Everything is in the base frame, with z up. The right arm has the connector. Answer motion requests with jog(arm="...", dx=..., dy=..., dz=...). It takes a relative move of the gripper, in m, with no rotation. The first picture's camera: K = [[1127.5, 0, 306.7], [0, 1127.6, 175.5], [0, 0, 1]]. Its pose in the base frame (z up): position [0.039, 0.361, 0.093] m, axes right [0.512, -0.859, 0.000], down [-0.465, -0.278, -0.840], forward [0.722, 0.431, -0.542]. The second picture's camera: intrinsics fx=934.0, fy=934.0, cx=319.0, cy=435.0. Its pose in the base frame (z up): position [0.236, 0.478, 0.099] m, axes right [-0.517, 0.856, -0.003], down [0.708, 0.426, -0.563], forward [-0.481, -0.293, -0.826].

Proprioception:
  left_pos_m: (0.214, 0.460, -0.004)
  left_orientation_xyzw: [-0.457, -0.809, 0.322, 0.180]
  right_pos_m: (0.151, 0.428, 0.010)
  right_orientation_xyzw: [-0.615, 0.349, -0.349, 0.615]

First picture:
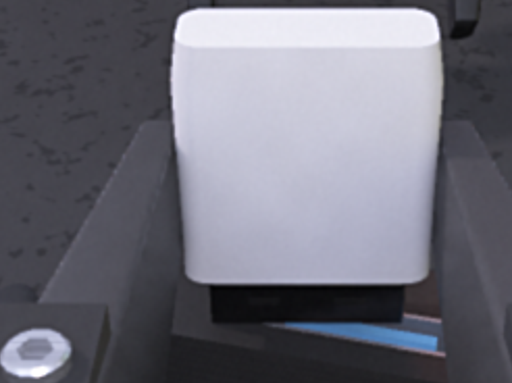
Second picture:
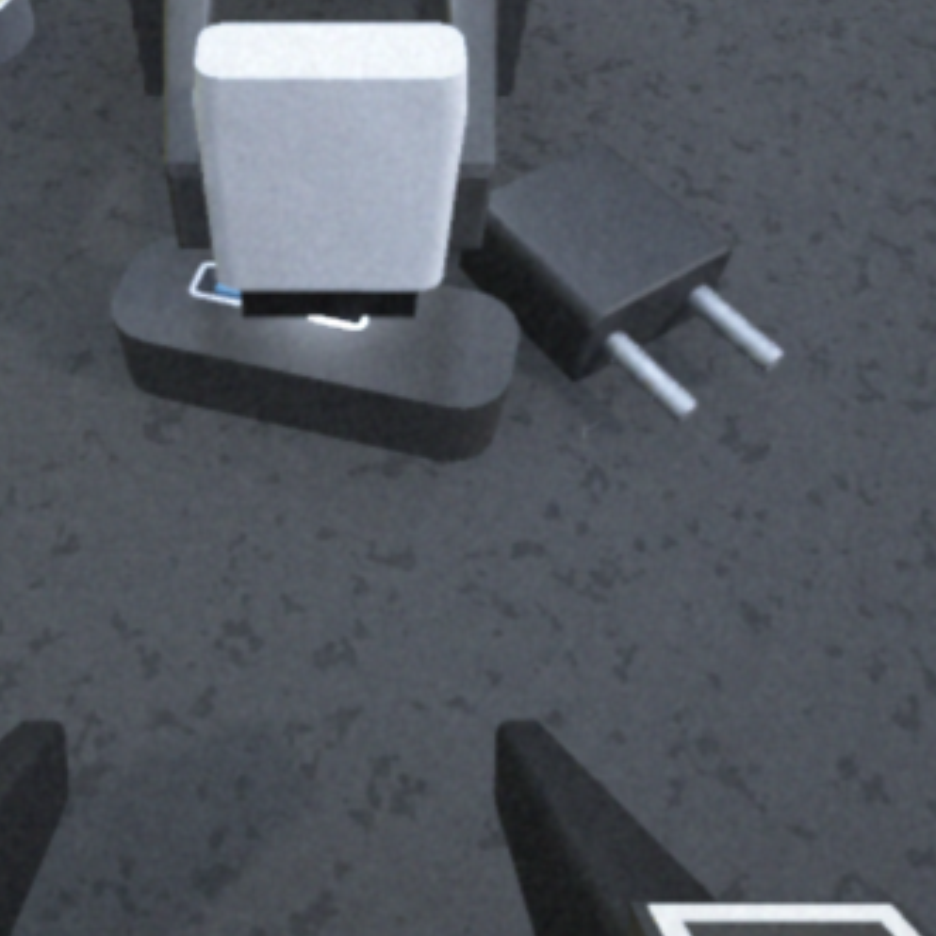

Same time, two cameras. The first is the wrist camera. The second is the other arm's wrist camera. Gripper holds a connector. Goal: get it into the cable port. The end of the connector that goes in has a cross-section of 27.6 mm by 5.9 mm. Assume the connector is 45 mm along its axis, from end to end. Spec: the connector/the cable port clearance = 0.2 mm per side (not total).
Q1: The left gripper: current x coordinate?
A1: 0.214 m
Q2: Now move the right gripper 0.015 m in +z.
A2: jog(arm="right", dx=0.000, dy=0.000, dz=0.015)
